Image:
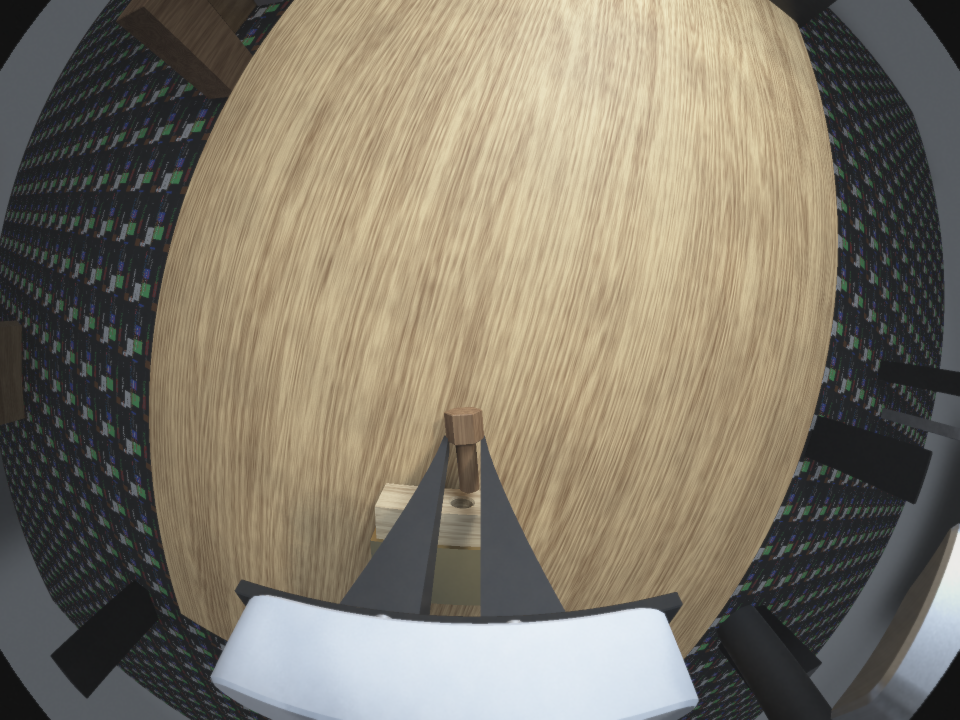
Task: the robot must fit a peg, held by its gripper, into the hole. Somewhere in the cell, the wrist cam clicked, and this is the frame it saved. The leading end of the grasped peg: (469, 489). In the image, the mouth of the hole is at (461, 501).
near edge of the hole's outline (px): (461, 507)
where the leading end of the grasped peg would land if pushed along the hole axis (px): (469, 500)

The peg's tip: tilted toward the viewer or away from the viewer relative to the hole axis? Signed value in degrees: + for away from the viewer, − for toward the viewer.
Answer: -1

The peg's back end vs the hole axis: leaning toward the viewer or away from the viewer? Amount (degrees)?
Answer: away, 1°
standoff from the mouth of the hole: 7.1 mm
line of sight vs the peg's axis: 64°
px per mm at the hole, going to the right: 1.8

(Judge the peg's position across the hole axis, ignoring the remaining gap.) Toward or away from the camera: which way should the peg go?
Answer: Toward the camera
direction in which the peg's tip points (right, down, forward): [0.07, 0.99, 0.08]

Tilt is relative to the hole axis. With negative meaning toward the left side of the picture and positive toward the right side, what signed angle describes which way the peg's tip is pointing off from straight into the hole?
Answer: +8°
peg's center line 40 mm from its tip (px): (463, 421)
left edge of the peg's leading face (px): (461, 490)
